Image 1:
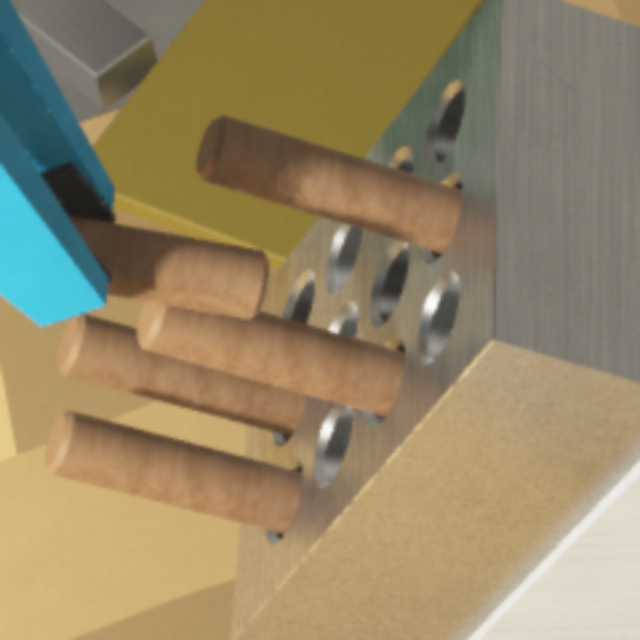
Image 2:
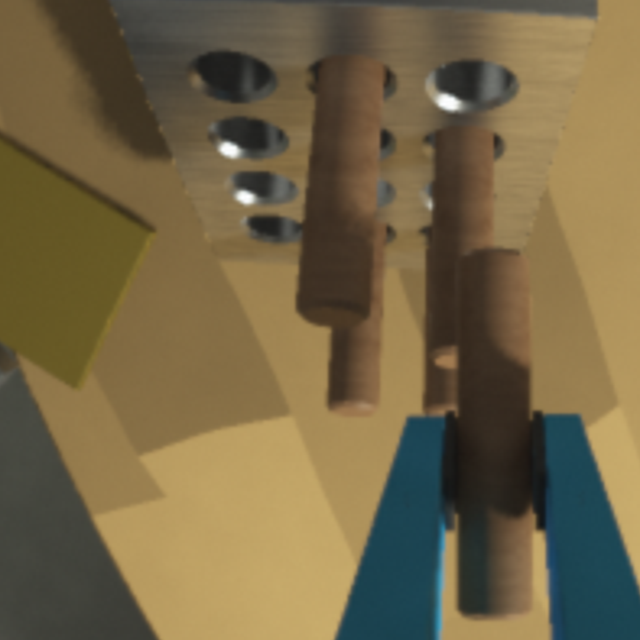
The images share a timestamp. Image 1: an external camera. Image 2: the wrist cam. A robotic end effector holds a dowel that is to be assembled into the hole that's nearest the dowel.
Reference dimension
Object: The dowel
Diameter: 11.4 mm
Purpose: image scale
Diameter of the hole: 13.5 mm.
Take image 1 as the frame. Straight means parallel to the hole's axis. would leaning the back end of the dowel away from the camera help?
no

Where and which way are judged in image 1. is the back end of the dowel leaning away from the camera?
yes

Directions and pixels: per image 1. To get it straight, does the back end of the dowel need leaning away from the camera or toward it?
Toward the camera

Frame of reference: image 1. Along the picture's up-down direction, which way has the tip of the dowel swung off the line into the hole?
Upward

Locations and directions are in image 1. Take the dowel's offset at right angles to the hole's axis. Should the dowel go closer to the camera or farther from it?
Farther

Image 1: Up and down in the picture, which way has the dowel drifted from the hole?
Down
